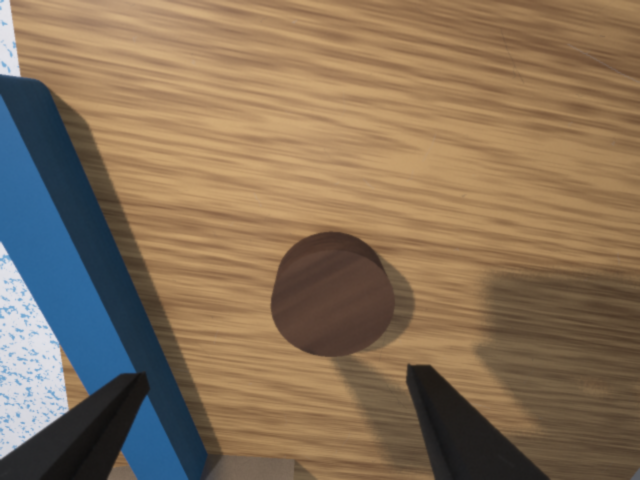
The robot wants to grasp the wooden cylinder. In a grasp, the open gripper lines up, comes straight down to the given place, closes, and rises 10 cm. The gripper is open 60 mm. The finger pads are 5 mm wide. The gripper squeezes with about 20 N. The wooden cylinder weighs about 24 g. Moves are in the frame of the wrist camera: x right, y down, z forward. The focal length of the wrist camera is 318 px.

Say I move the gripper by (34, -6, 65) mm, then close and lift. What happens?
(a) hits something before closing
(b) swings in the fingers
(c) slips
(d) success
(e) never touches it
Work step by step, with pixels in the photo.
Open fingertips: (305, 299) and (442, 296)
Their height above the table: 10 mm
Way in: a finger hits the wooden cylinder at (304, 319).
Answer: a

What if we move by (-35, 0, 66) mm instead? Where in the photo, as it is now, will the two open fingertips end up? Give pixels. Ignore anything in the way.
(149, 314) and (286, 310)

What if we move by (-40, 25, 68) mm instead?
(139, 368) and (274, 364)

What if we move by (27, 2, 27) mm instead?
(280, 347) and (469, 342)

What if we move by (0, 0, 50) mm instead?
(217, 323) and (371, 319)

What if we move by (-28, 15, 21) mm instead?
(93, 399) and (294, 393)

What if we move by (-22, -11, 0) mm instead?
(53, 333) and (312, 326)
